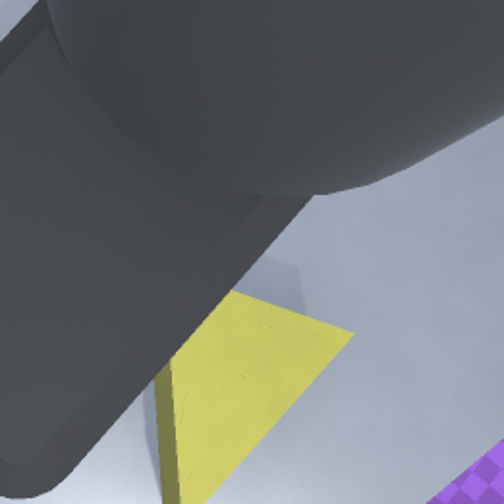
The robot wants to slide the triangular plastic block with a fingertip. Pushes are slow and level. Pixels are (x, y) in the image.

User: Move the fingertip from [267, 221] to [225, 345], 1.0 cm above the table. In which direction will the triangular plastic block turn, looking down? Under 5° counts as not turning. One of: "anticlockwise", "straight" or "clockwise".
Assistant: straight
